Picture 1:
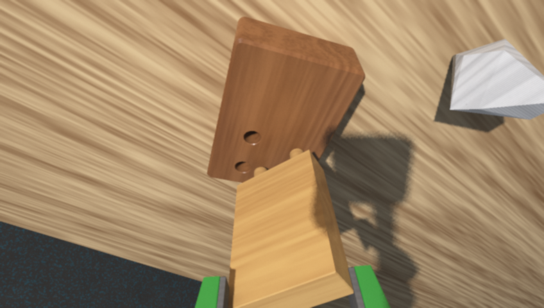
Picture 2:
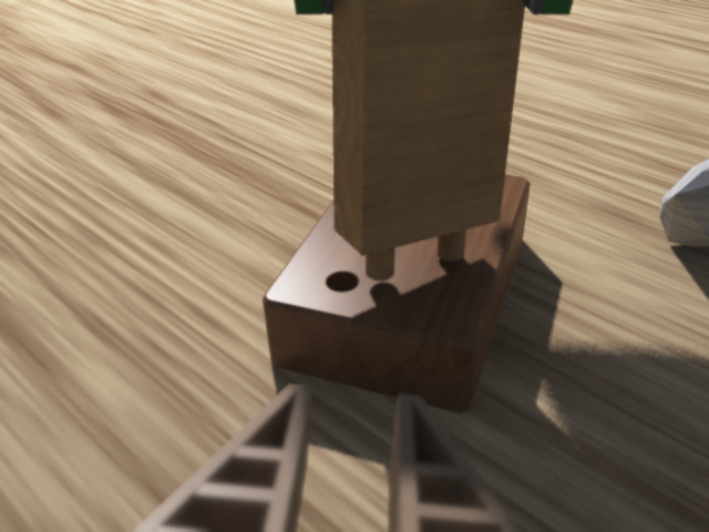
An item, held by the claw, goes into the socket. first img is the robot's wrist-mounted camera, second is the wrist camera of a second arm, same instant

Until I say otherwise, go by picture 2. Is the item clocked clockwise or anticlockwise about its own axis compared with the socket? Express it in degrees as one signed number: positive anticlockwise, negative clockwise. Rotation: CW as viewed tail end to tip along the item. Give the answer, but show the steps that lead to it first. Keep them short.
Across its tip, its midline runs from (367, 277) to (461, 252)
Matched to the socket, that would run from (399, 292) to (430, 240)
So it's rolled about 42° clockwise
So: -42

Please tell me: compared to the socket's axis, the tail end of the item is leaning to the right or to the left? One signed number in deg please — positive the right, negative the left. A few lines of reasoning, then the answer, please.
Tip at (415, 264)
50 mm back along its center line: (425, 94)
If it were straight, that would be at (420, 102)
The difference has a component of 5.9 px to the right
At about 4.02 px/mm, that's 5.9 / 4.02 = 1.5 mm
Its tail end leans asin(1.5 / 50) = 2° that way, so its tip points to the left
So: 2

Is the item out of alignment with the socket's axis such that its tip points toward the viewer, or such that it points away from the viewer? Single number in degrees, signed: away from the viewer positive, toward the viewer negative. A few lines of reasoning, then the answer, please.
If it were straight, the item would be seen about 53° from end-on
It's seen about 60° from end-on
Its tail end leans 60 - 53 = 7° away from the viewer, so its tip points toward the viewer
So: -7

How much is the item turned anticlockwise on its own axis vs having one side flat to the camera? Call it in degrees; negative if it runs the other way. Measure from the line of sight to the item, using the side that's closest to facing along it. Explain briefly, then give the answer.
Across its tip, its midline runs from (367, 277) to (461, 252)
Square to the camera, that would run from (361, 262) to (471, 267)
So it's rolled about 33° anticlockwise
So: 33

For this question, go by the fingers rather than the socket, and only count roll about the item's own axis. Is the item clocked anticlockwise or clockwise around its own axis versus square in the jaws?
Anticlockwise

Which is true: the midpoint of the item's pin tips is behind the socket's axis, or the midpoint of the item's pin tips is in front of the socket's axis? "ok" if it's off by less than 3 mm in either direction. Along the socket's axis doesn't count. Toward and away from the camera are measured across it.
In front

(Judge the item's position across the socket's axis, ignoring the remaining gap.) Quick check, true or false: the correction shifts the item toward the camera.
False
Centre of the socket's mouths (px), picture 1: (247, 153)
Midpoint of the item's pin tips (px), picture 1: (278, 162)
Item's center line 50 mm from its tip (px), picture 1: (284, 234)
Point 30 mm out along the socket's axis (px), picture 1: (244, 195)
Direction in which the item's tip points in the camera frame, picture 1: [-0.04, -0.60, 0.80]
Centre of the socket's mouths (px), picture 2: (356, 257)
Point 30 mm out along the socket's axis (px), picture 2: (353, 169)
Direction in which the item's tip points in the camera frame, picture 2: [0.00, 0.86, 0.50]
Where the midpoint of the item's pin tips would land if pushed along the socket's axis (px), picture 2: (415, 270)
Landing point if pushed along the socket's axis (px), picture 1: (278, 160)

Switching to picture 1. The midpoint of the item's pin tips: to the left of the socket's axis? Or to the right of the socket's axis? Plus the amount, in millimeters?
Right, 17.8 mm

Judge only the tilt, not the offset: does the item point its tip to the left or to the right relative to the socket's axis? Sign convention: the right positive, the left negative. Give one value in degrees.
-1

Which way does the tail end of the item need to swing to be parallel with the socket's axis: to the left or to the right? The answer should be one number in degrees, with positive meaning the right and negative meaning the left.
-1
